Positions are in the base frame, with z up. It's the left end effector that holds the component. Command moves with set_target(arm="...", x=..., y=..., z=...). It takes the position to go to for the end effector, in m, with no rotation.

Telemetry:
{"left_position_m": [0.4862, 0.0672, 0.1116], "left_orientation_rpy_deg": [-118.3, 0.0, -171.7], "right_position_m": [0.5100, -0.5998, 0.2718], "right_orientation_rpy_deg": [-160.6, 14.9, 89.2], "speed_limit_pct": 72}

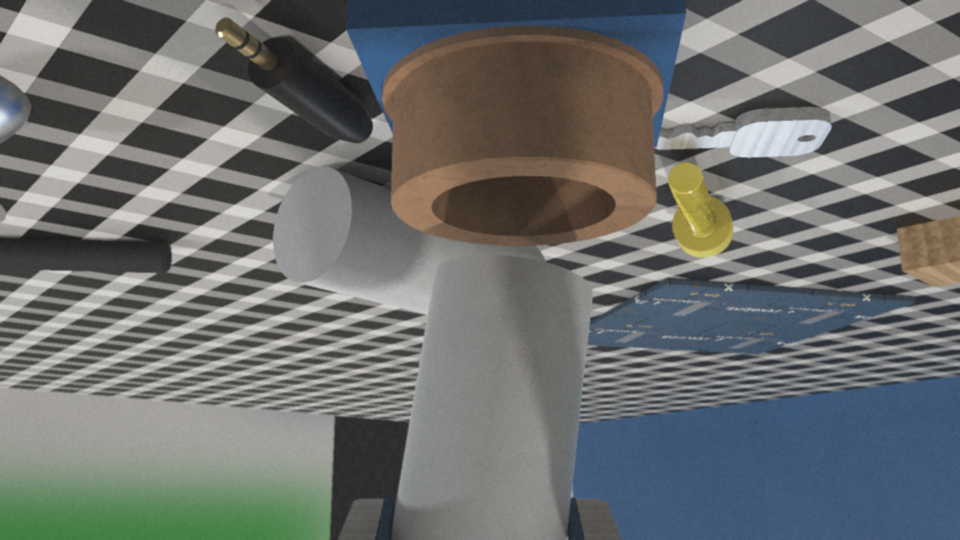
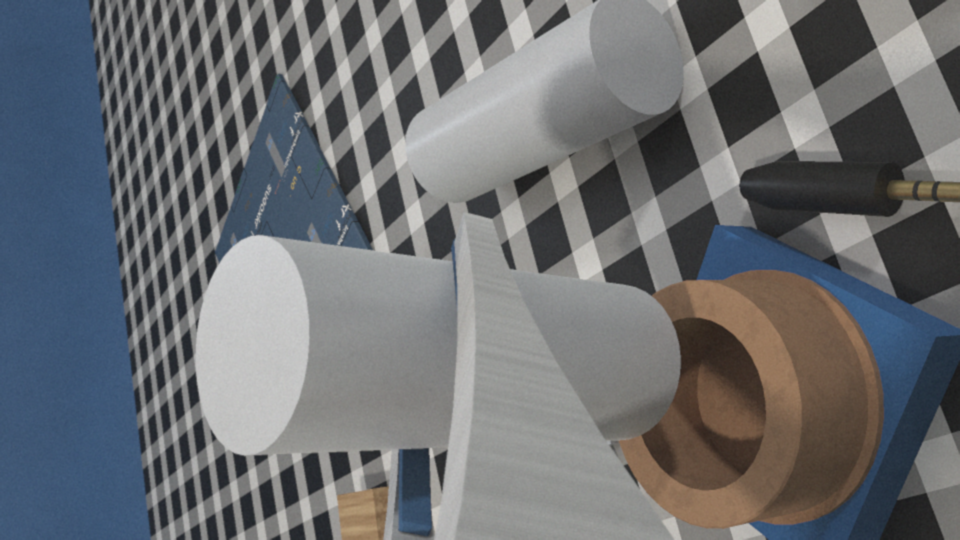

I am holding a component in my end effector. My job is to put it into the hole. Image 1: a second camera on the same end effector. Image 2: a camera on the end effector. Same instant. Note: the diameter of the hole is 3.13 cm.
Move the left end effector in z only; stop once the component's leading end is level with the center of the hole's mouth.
set_target(arm="left", x=0.4862, y=0.0672, z=0.1016)

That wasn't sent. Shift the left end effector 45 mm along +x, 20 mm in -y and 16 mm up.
set_target(arm="left", x=0.5312, y=0.0472, z=0.1276)

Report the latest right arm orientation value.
[-160.6, 14.9, 89.2]
